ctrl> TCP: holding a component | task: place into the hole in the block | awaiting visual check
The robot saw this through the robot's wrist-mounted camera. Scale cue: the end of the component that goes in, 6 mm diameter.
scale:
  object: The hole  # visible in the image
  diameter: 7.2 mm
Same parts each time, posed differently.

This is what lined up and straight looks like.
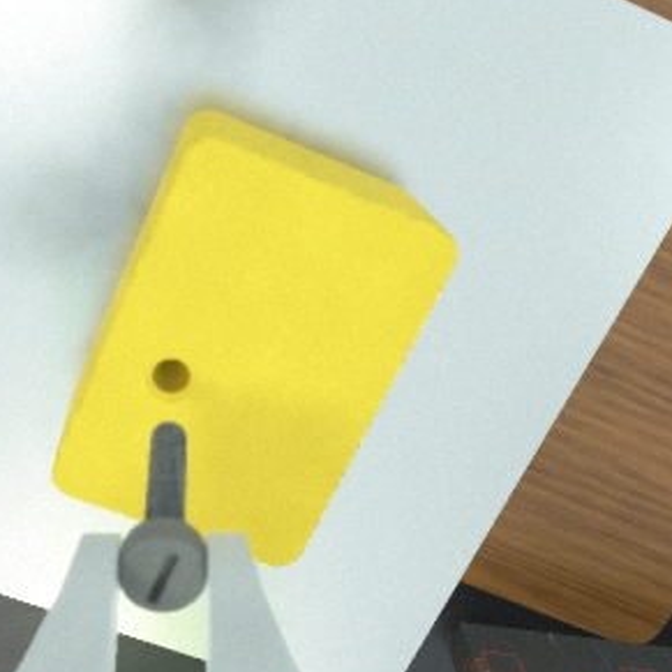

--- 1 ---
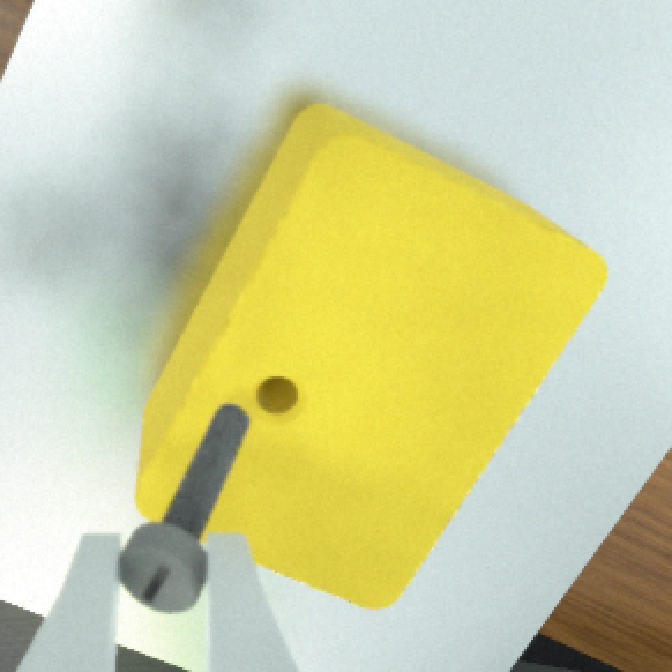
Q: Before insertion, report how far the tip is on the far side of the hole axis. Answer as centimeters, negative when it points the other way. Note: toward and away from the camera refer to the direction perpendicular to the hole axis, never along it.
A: -0.16
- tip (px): (233, 417)
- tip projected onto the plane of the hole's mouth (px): (231, 397)

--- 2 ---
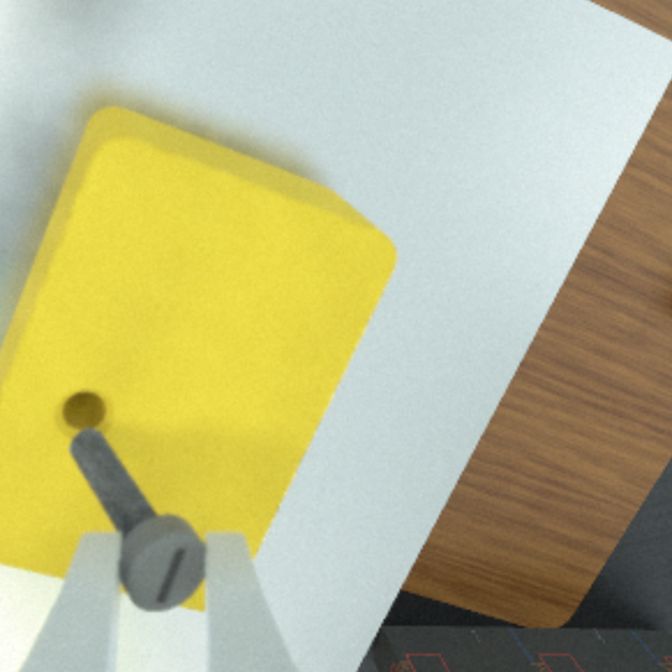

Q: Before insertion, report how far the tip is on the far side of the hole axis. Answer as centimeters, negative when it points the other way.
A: 0.34
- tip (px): (86, 444)
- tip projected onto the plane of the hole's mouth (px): (86, 433)

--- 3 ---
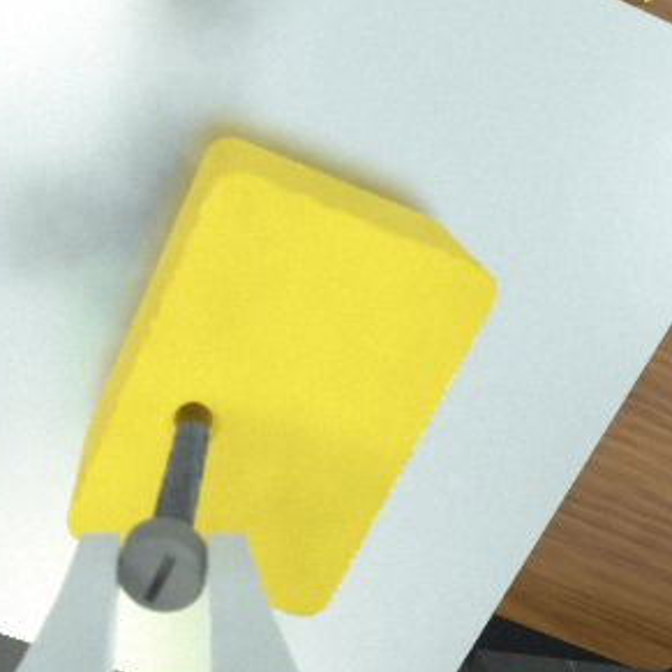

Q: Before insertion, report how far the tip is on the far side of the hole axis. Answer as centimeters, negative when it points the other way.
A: -0.39
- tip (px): (192, 436)
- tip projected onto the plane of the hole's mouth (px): (192, 403)

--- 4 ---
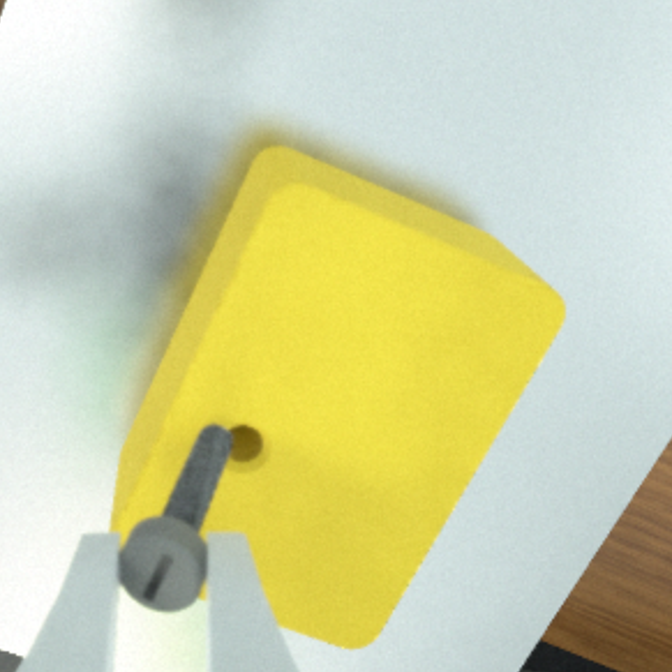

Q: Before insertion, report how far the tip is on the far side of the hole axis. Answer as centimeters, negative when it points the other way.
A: -0.42
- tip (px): (215, 439)
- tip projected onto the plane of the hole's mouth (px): (215, 428)

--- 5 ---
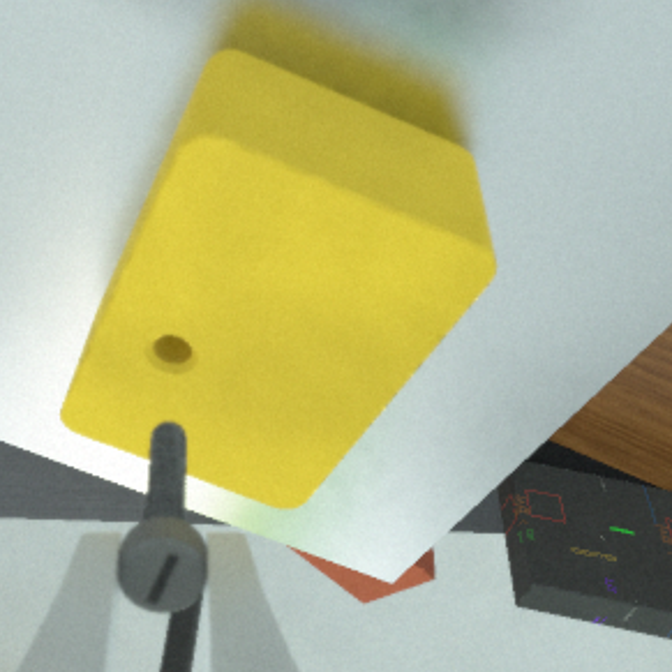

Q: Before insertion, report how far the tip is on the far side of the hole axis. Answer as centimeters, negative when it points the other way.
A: 0.14
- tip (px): (168, 436)
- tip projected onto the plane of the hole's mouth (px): (185, 363)

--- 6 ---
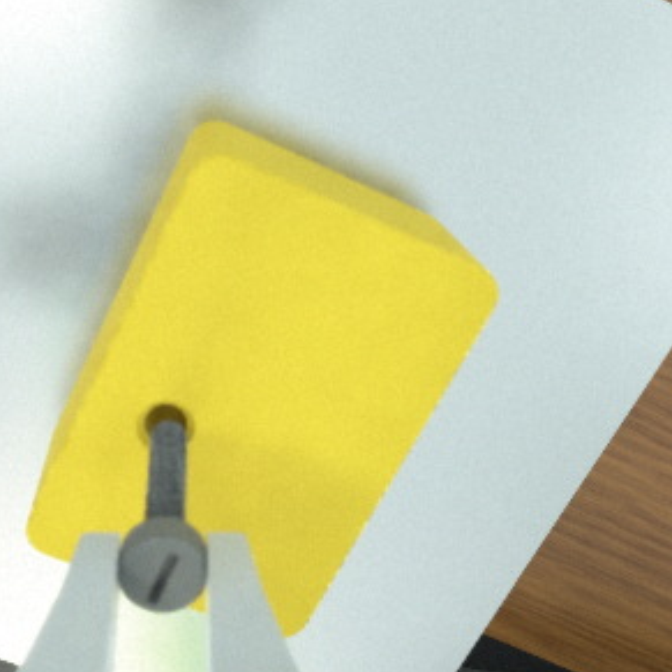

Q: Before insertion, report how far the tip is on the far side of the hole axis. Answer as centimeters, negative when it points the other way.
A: 0.15
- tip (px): (168, 436)
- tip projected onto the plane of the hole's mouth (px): (168, 435)

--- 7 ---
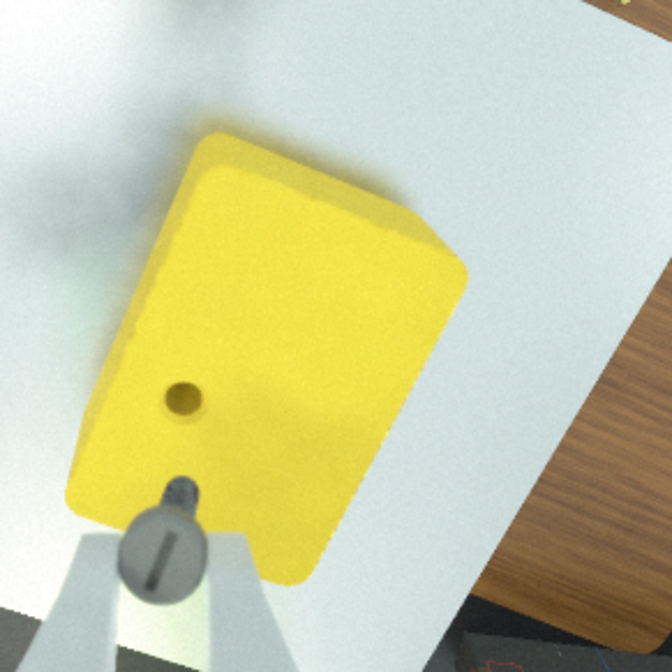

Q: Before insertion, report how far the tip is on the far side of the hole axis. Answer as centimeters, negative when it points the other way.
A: 0.47
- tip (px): (182, 492)
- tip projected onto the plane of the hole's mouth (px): (183, 424)
